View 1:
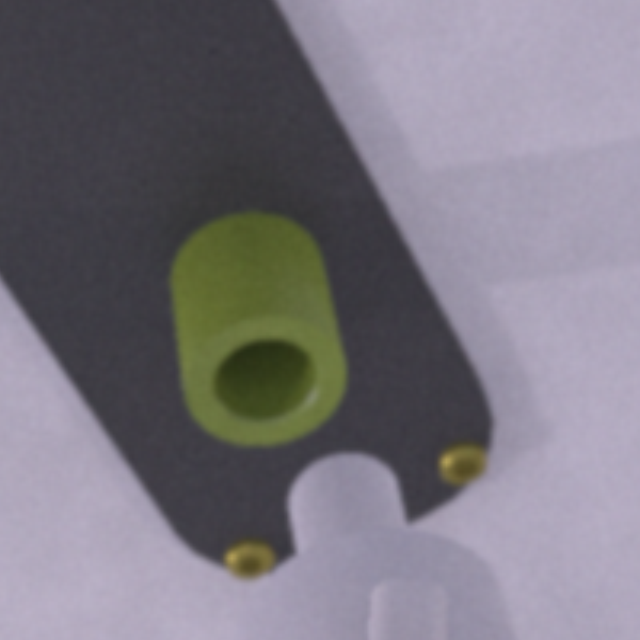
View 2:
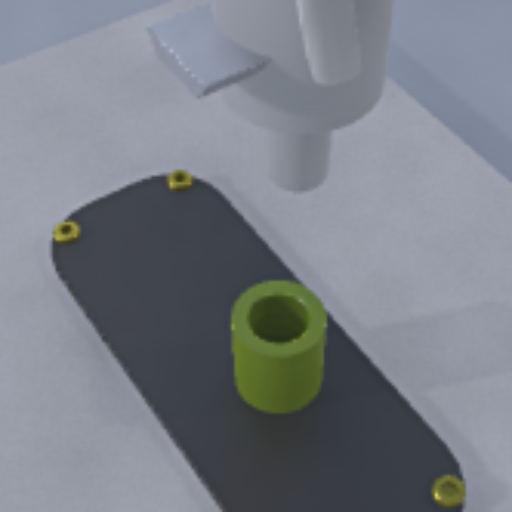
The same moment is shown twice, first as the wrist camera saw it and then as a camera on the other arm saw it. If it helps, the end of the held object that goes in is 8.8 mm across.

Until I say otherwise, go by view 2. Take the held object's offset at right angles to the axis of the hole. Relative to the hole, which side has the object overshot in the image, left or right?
Right

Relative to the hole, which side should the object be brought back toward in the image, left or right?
Left

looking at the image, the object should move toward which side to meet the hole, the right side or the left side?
the left side

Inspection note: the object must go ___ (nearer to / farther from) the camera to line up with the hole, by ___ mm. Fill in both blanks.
Nearer to, 7 mm

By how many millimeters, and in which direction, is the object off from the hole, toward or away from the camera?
7 mm away from the camera
